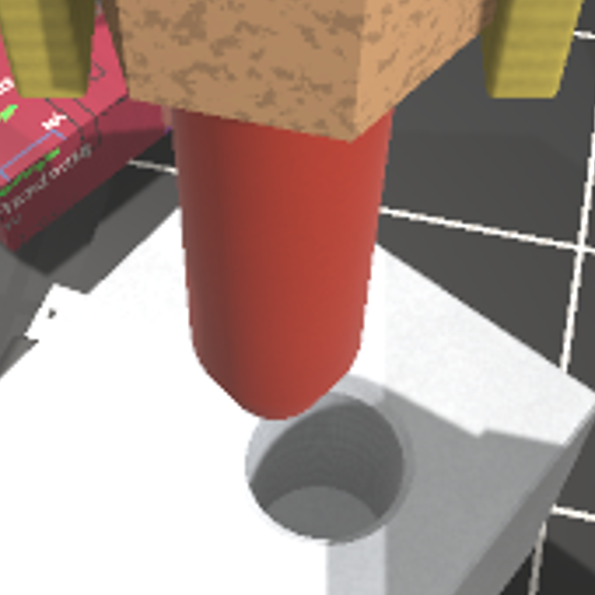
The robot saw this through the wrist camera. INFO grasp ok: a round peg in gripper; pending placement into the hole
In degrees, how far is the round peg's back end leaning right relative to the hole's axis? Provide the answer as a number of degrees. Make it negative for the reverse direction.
1
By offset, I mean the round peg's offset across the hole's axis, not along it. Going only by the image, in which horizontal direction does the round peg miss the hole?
Leftward
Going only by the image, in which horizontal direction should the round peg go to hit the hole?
Rightward
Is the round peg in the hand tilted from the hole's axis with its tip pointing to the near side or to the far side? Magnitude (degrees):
Near side, 1°
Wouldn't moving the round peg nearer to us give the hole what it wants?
Yes
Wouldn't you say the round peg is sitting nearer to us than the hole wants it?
No
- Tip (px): (275, 375)
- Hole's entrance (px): (324, 459)
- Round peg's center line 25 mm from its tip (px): (278, 262)
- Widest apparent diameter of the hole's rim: 160 px
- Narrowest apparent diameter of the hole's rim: 147 px
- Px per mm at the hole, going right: 8.2
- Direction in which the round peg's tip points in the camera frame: [-0.02, 0.53, 0.85]
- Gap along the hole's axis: 8 mm
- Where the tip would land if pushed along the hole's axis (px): (275, 405)
